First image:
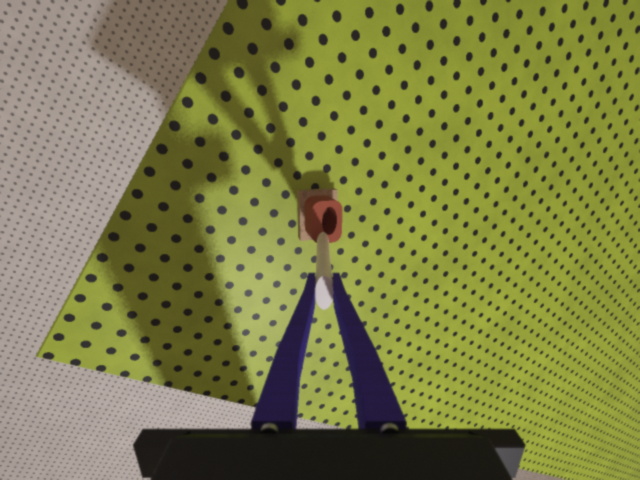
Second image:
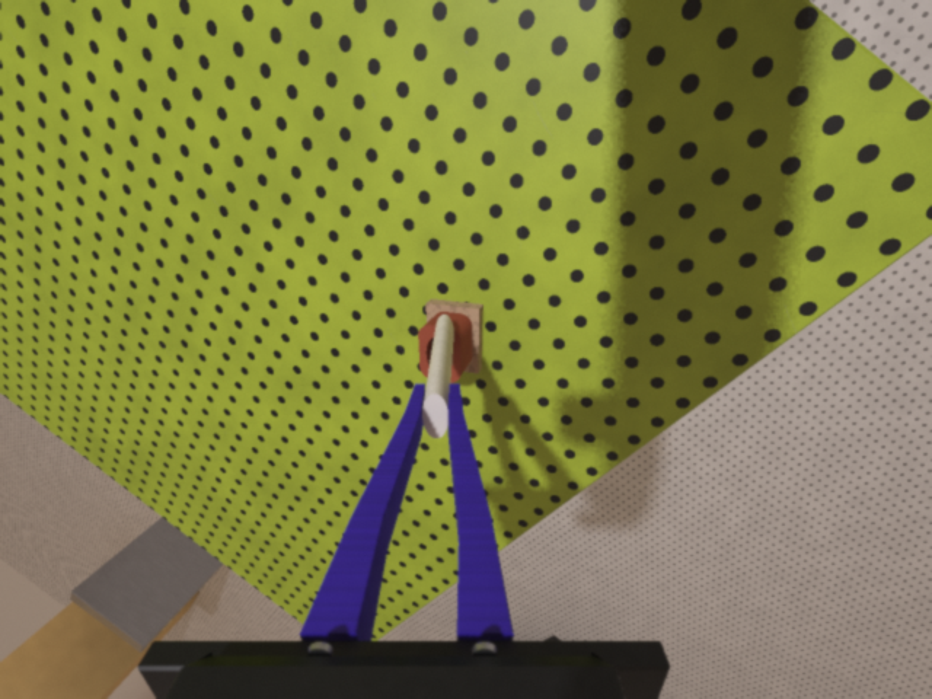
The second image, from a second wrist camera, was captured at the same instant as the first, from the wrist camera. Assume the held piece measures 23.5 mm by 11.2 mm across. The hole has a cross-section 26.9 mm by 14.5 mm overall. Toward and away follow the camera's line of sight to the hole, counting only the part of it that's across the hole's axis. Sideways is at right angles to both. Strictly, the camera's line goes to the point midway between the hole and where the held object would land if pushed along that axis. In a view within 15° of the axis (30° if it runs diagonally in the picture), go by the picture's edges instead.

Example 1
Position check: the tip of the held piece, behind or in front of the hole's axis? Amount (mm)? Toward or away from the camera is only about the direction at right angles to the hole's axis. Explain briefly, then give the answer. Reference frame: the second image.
The second image: tip at (444, 332), hole at (436, 355)
The first image: tip at (322, 244), hole at (329, 221)
Let g be the gap along the axis, d the offset away from the second image's camera, and s the offset to the right in the second image
s ≈ -6.1 mm
In the second image it looks -14.4 mm out along the axis: 0.56 g + 0.83 d + 0.02 s = -14.4
In the first image it looks 20.4 mm across the axis (down is positive): -1.0 d + 0.04 s = 20.4
Solving: g = 5.1 mm, d = -20.6 mm
=> in front, 20.6 mm
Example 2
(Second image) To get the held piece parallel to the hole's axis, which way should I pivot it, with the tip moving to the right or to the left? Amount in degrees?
right, 14°
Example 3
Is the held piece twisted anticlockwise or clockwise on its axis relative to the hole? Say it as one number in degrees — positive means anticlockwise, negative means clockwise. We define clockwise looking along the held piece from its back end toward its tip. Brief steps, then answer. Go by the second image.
Across its tip, its midline runs from (435, 332) to (453, 332)
Matched to the hole, that would run from (435, 332) to (453, 332)
So it's rolled about 0°
=> 0
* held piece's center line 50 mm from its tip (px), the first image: (323, 266)
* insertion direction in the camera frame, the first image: [-0.30, -0.32, 0.90]
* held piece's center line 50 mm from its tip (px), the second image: (440, 371)
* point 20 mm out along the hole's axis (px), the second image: (424, 369)
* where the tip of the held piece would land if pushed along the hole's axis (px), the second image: (447, 329)
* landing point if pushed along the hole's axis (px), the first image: (321, 242)
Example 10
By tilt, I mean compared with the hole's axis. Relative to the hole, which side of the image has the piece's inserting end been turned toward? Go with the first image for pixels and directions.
Right
